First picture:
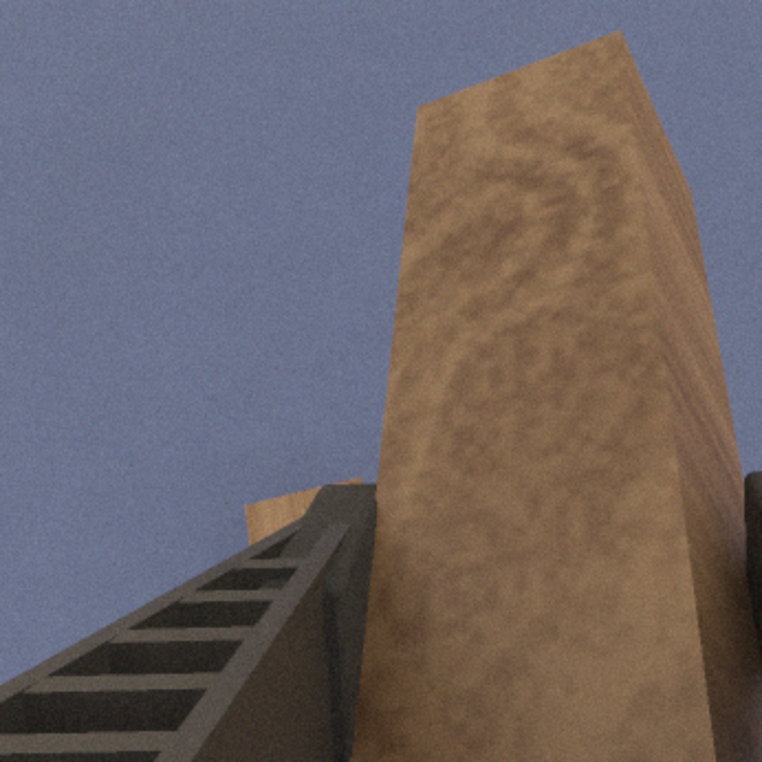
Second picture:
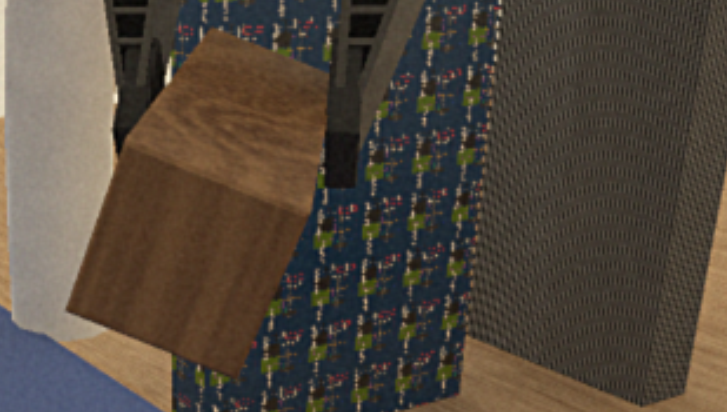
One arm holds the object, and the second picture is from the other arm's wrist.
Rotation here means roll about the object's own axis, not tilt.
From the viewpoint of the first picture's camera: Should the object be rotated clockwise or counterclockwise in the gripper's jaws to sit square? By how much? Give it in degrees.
clockwise, 21 degrees

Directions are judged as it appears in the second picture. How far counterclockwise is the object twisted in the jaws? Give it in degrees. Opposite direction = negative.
-21

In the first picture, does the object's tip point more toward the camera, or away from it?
away

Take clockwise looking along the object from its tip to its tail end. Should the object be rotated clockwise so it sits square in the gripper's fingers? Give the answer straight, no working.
no

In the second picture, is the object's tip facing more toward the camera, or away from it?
toward
